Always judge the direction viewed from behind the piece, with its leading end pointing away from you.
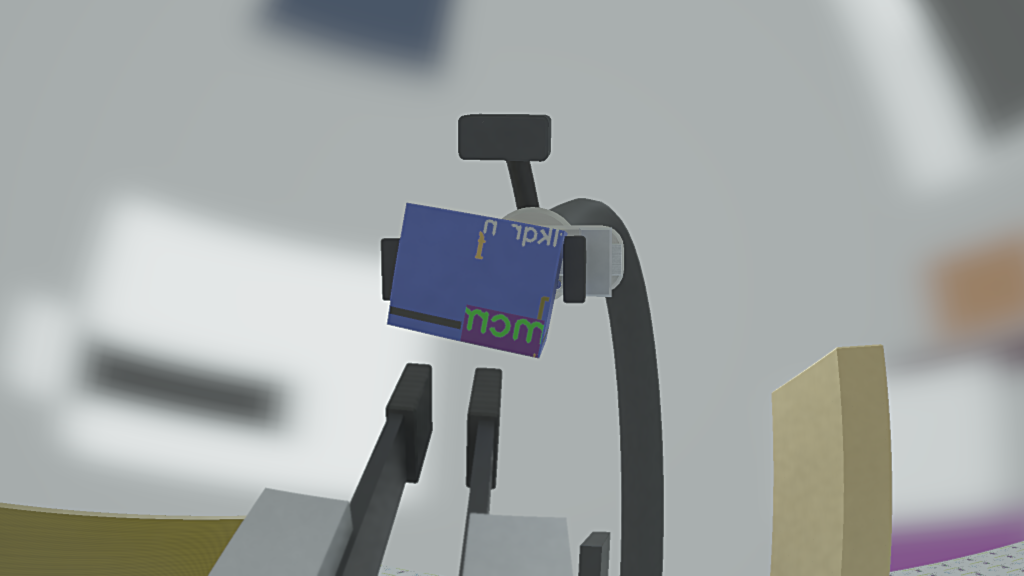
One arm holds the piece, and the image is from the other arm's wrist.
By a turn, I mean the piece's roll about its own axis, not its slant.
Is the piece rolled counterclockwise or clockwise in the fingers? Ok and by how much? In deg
counterclockwise, 11.1 degrees
